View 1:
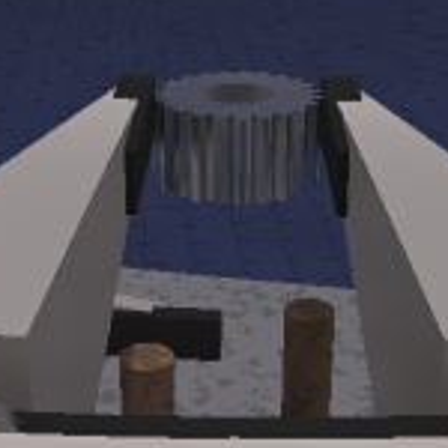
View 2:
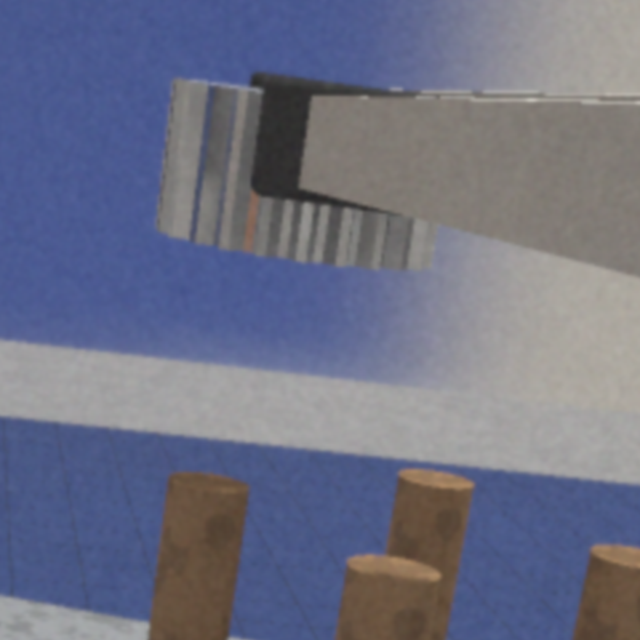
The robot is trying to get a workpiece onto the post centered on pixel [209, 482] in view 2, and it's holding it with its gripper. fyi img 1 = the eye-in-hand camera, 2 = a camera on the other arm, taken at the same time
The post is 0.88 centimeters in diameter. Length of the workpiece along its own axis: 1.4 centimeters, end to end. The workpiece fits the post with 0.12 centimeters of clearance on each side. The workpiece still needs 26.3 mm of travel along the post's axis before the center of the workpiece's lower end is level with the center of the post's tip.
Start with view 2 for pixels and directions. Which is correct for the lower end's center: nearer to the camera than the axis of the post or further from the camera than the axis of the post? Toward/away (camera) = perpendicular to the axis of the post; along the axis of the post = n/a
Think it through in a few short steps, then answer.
View 2: lower end at [293, 247], post at [209, 482]
View 1: lower end at [237, 175], post at [309, 309]
Let g be the gap along the axis, d the offset away from view 2's camera, and s the offset to the right in view 2
s ≈ 5.1 mm
In view 2 it looks 23.0 mm out along the axis: 0.98 g + 0.22 d = 23.0
In view 1 it looks -12.2 mm across the axis (right is positive): 1.0 d + 0.01 s = -12.2
Solving: g = 26.2 mm, d = -12.3 mm
Final answer: Nearer
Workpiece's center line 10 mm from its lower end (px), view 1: [237, 115]
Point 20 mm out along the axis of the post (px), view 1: [313, 201]
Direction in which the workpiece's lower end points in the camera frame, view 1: [-0.01, 0.96, 0.29]
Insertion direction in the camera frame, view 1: [-0.01, 0.96, 0.29]
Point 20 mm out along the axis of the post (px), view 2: [234, 291]
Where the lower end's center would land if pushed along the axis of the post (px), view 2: [254, 515]
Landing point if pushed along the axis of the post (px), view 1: [236, 321]
